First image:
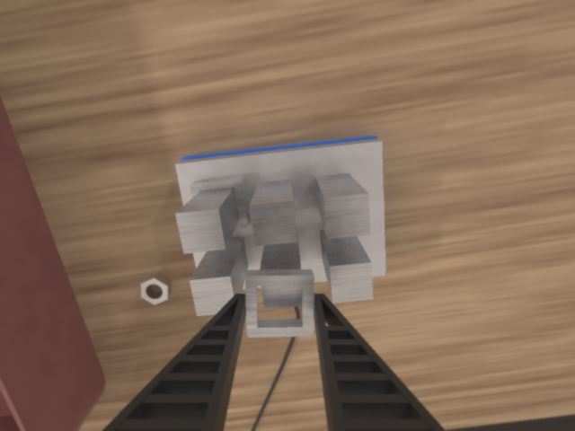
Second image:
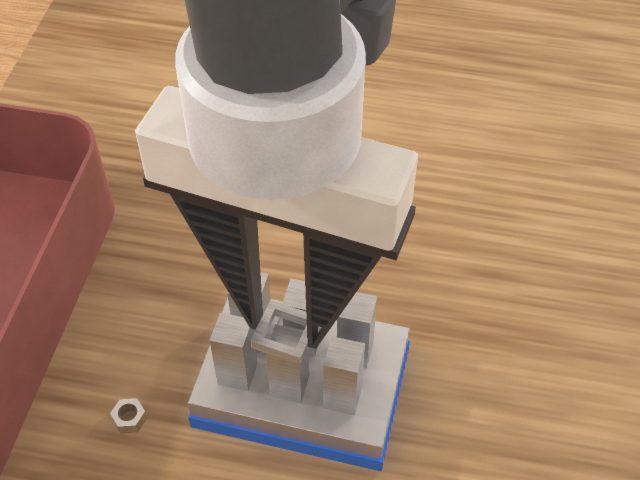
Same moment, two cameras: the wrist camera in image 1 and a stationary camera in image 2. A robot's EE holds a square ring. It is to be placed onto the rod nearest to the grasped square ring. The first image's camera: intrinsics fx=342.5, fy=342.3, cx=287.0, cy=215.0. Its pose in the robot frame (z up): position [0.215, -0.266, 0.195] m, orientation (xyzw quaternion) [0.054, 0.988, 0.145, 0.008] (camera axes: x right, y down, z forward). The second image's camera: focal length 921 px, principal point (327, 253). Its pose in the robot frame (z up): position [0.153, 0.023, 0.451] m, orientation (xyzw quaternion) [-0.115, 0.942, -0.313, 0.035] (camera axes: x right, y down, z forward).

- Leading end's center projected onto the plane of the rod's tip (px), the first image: (280, 291)
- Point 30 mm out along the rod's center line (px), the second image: (285, 307)
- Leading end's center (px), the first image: (279, 299)
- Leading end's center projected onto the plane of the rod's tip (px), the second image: (285, 342)
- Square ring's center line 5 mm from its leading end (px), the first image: (279, 305)
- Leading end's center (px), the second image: (285, 335)
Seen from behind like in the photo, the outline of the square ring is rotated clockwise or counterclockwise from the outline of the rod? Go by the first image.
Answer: clockwise
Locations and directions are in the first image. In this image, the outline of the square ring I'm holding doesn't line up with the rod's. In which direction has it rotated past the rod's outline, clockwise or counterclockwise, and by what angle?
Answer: Clockwise, 6.2°.
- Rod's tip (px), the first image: (282, 289)
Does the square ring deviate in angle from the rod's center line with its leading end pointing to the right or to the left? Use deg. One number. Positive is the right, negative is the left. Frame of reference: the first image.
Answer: -1.5
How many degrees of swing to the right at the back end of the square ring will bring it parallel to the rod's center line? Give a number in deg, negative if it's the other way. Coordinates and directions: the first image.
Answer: -1.5
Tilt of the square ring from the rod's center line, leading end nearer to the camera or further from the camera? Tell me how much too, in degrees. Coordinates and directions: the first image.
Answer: 2.8° further
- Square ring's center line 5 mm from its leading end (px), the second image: (285, 329)
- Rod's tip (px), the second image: (287, 341)
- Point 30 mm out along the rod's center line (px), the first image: (280, 335)
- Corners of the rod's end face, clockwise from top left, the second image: (275, 324), (308, 331), (299, 360), (265, 352)
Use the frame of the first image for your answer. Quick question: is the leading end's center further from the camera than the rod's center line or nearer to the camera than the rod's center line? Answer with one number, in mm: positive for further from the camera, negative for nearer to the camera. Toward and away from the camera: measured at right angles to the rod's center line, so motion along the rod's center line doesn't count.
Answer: 1
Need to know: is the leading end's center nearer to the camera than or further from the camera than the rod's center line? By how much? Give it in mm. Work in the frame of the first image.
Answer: 1 mm further
